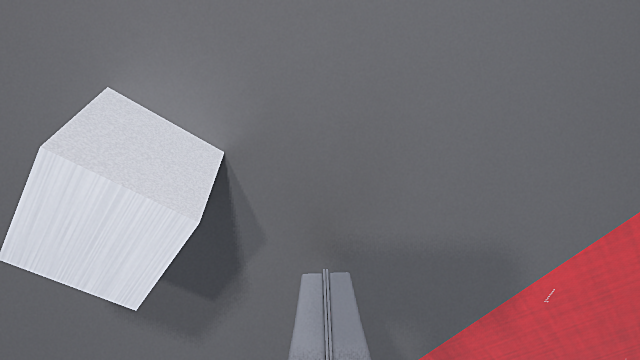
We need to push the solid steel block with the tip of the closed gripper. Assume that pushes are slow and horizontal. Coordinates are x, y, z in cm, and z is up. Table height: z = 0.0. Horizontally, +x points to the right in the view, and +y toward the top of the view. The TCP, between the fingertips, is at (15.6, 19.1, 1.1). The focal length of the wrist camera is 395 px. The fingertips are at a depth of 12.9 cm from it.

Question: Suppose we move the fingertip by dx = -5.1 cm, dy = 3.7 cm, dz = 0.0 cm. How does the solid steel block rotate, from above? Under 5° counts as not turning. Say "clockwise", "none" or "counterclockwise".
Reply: none
